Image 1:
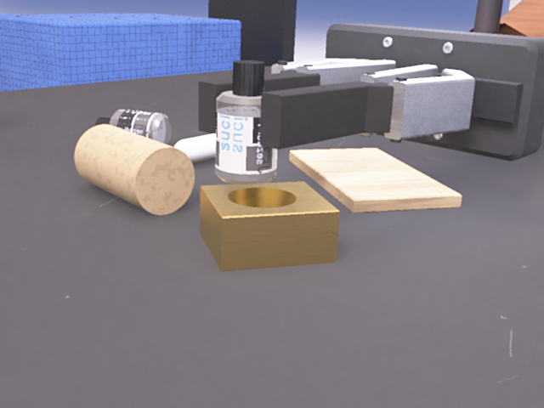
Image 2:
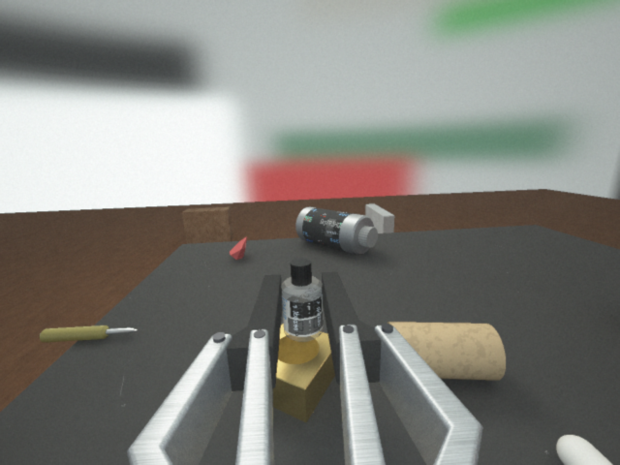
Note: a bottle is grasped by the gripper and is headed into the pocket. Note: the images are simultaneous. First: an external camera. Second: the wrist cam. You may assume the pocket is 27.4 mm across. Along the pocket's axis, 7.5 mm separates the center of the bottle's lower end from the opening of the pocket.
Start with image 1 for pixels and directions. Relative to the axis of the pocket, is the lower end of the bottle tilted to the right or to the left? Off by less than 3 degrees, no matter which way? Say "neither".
neither
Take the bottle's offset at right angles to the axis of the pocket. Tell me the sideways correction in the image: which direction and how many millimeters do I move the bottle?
Right, 6.7 mm
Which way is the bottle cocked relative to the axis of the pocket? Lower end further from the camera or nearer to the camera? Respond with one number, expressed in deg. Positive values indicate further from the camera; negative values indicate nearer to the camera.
0
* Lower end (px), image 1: (245, 178)
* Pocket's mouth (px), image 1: (262, 197)
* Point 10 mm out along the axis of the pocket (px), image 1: (263, 172)
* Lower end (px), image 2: (303, 331)
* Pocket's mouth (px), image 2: (296, 347)
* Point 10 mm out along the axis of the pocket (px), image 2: (295, 333)
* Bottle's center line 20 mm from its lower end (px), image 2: (302, 301)
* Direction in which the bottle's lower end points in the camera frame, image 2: [0.03, 0.96, 0.27]
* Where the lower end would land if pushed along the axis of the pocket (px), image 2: (304, 342)
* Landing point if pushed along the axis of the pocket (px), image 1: (245, 196)
